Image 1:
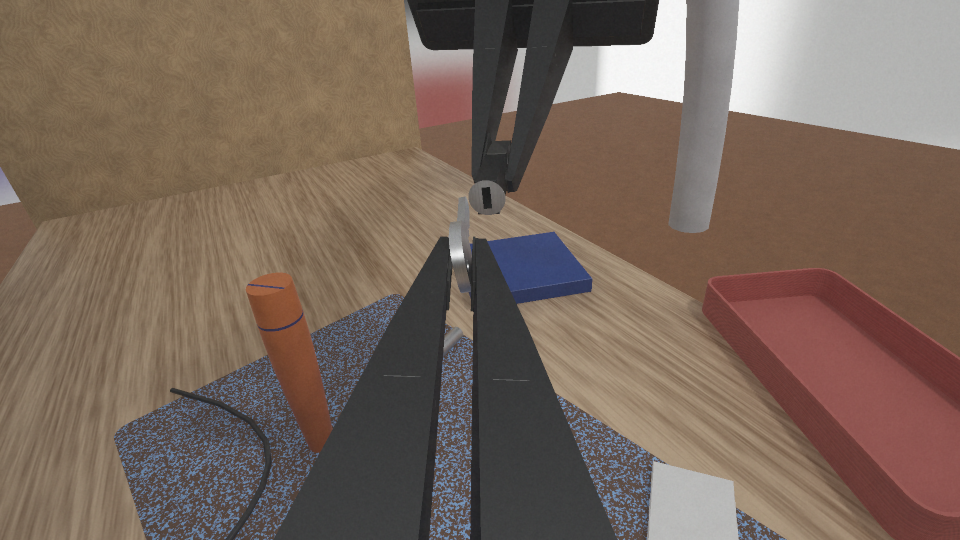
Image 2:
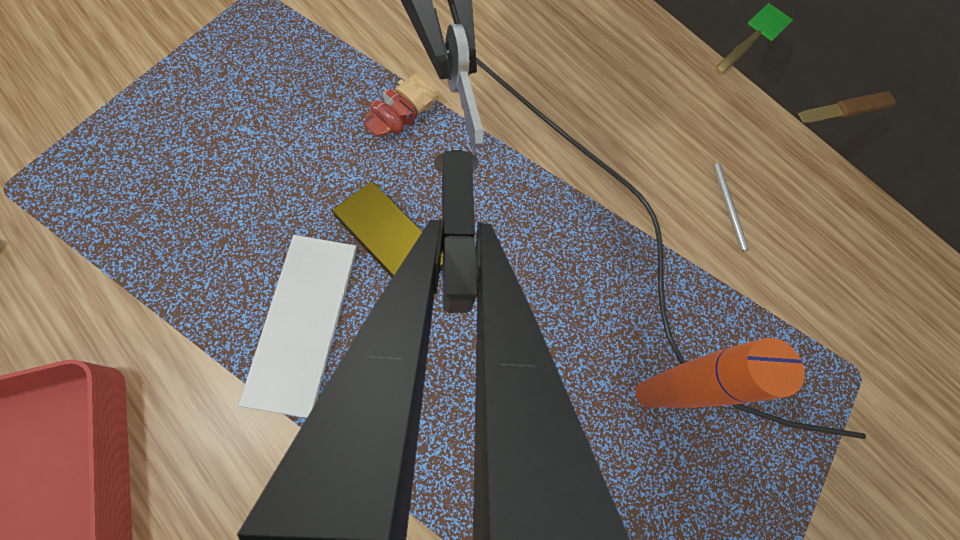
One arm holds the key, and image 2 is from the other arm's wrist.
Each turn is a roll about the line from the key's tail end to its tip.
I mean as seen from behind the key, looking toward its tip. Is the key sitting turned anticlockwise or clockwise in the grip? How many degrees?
Anticlockwise, 14 degrees
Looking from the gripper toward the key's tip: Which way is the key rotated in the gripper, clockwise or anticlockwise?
Anticlockwise
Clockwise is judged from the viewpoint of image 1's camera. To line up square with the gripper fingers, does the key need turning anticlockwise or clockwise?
Clockwise
